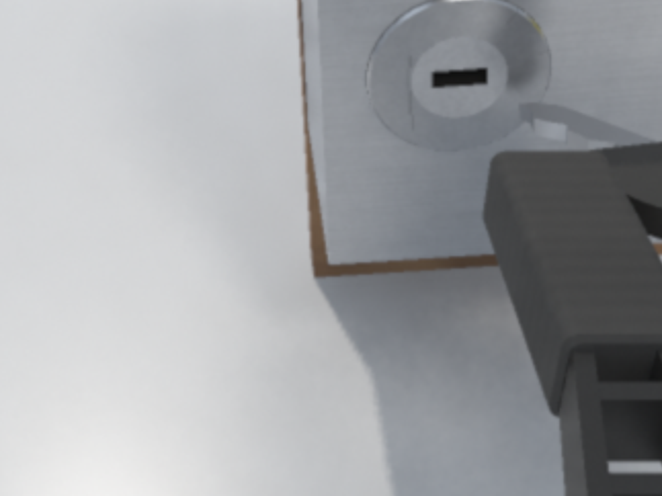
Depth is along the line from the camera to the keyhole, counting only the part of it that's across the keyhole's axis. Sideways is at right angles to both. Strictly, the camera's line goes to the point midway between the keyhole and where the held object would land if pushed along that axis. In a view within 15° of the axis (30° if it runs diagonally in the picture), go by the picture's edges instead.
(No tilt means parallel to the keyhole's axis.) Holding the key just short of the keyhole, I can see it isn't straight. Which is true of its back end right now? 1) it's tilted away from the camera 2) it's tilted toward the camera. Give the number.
2
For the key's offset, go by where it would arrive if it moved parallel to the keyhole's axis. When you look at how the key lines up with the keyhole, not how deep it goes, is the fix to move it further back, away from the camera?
No
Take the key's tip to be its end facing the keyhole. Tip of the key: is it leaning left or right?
Left.
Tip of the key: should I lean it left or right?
Right.
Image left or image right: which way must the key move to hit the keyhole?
Image left
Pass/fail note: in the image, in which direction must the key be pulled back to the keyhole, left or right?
Left
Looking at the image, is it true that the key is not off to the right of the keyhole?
No
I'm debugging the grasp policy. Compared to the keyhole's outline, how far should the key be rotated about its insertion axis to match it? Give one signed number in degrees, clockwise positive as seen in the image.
-5°
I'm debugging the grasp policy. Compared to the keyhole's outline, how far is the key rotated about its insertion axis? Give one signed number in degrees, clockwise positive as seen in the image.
5°
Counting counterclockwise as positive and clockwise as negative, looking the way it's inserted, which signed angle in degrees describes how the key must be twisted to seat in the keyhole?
5°
